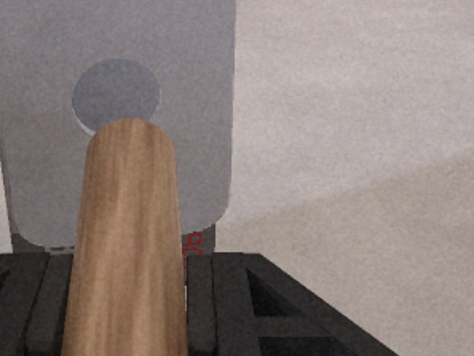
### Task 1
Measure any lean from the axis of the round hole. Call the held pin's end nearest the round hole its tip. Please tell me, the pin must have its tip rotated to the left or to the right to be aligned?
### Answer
To the left.

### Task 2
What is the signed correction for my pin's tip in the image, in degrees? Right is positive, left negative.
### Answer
-8°

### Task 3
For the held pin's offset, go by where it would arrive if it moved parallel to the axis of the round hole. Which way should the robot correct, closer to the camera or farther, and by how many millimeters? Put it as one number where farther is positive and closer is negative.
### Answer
-2 mm

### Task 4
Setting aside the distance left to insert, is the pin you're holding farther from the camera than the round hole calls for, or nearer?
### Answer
Farther

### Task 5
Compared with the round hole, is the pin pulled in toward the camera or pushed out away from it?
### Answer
Pushed out
